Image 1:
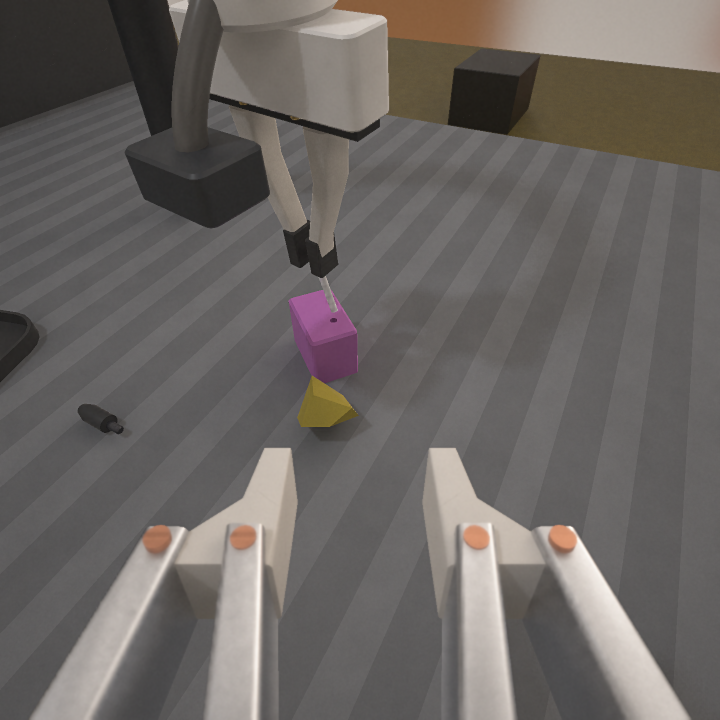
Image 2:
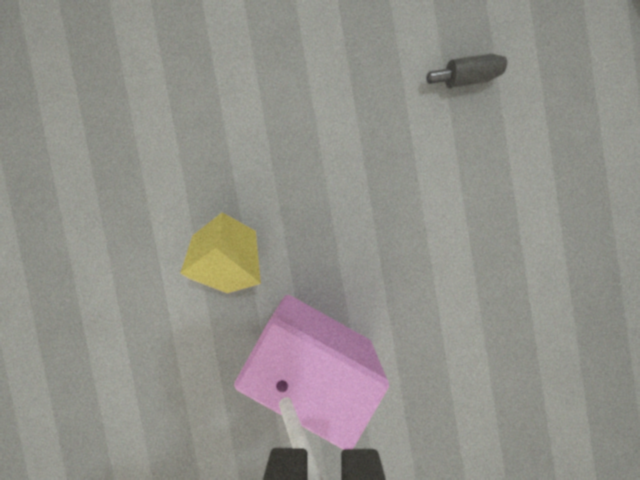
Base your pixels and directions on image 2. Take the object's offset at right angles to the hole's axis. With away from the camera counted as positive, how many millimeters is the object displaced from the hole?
3.2 mm
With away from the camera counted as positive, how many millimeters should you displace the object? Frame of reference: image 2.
-3.2 mm
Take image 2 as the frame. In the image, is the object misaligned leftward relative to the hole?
No
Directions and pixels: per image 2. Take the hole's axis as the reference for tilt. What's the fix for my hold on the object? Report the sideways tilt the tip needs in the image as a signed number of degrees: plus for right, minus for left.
20°
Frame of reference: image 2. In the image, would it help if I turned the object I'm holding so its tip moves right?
Yes
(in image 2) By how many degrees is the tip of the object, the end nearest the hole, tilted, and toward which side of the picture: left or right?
20° to the left
